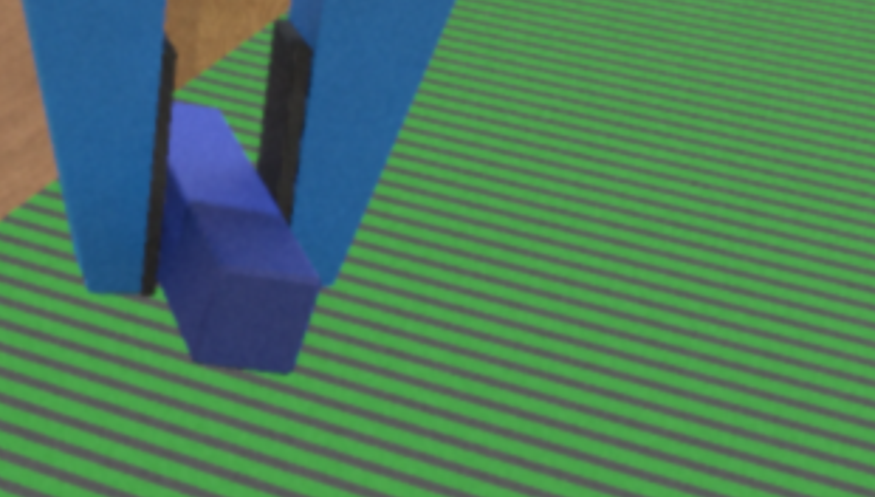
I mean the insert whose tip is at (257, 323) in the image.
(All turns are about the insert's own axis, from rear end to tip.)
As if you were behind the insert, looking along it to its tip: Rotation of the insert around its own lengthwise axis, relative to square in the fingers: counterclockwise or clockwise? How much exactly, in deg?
10.0° counterclockwise
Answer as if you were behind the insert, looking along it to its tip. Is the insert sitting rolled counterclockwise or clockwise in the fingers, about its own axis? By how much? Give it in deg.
10.0° counterclockwise
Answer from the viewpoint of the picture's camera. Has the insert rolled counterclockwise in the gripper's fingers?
no
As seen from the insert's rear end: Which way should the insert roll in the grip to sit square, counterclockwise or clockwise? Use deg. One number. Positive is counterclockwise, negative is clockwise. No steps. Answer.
-10.0
